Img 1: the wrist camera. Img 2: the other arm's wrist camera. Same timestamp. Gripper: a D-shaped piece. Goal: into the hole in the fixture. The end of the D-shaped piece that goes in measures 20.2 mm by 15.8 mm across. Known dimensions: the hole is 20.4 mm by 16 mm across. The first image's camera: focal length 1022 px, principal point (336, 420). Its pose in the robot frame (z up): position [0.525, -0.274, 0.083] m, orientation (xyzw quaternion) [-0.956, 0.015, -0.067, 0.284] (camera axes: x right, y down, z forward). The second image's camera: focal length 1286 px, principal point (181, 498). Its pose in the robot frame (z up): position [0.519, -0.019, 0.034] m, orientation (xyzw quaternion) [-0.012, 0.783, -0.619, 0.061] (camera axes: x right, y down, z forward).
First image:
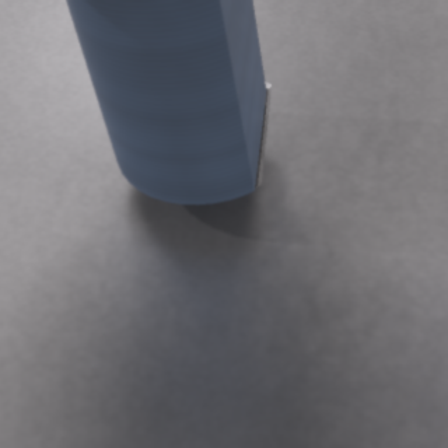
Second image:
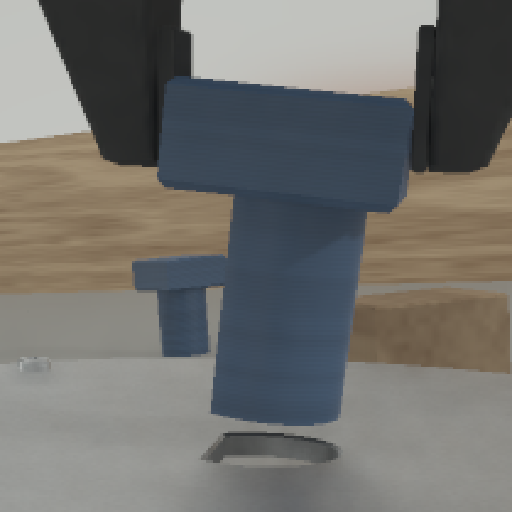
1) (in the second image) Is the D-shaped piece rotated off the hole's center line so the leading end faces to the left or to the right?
Left

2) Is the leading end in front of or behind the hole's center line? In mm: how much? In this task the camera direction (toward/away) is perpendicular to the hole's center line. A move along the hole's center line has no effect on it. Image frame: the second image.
Behind, 6.4 mm

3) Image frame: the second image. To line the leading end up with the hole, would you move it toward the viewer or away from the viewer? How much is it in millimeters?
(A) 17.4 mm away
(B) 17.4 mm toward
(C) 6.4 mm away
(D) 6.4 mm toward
D

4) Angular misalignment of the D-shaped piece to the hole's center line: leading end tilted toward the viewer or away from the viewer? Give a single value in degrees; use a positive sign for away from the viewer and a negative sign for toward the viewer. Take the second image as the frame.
2

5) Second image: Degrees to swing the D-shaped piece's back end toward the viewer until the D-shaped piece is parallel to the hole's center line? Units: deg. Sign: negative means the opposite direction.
-2
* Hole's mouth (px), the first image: (212, 130)
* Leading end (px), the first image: (208, 139)
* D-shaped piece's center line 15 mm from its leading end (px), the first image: (181, 15)
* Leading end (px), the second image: (263, 406)
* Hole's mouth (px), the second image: (259, 448)
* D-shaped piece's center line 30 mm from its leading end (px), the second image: (291, 172)
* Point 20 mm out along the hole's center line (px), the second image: (265, 290)
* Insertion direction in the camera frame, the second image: [-0.02, 0.97, 0.25]
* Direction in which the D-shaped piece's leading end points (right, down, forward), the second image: [-0.10, 0.95, 0.28]
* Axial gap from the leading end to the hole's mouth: 4.3 mm
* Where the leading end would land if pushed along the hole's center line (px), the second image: (262, 438)
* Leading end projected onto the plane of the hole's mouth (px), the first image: (211, 169)
